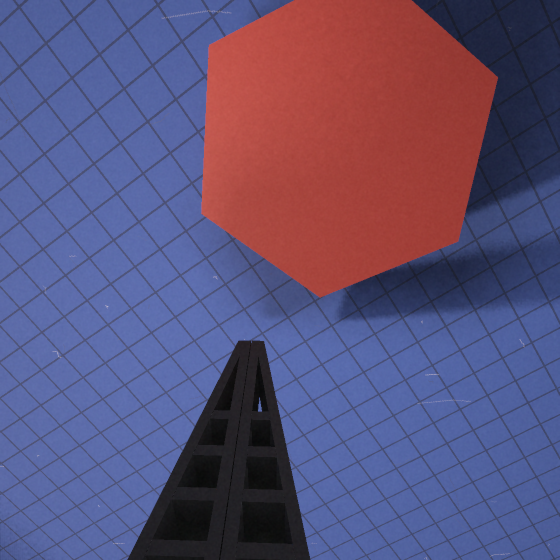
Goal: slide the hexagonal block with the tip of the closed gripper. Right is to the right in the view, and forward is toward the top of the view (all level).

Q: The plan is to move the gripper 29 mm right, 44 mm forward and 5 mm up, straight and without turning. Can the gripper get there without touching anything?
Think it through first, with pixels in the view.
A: Path of the gripper's tip: (252, 360) to (361, 213)
Height above the table: 25 mm to 29 mm
After 22 mm, a finger hits the hexagonal block at (307, 282).
Answer: No

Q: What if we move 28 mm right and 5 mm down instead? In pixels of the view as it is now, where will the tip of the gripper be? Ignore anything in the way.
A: (345, 353)

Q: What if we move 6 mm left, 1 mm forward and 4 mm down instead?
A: (234, 350)

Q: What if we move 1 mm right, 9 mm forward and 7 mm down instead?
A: (258, 322)

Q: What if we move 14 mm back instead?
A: (253, 402)
